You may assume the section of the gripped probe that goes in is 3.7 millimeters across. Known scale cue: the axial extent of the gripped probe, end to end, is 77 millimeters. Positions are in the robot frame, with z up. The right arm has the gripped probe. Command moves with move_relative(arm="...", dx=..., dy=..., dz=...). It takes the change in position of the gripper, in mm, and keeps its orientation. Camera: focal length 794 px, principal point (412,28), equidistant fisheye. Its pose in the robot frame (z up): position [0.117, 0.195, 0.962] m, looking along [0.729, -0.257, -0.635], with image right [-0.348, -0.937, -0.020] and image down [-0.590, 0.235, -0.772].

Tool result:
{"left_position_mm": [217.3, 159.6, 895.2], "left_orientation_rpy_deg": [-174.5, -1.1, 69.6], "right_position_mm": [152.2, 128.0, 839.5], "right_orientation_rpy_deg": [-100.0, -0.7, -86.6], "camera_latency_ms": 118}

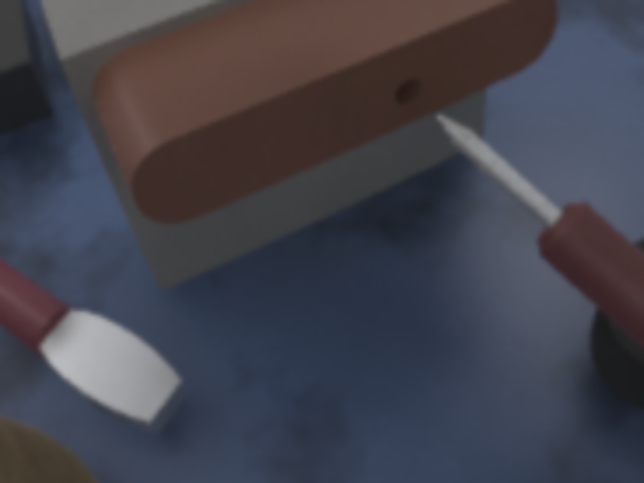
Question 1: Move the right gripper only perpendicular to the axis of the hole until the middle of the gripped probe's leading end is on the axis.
move_relative(arm="right", dx=0.0, dy=0.0, dz=-2.2)
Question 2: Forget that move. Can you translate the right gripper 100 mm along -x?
move_relative(arm="right", dx=-100.0, dy=0.0, dz=0.0)
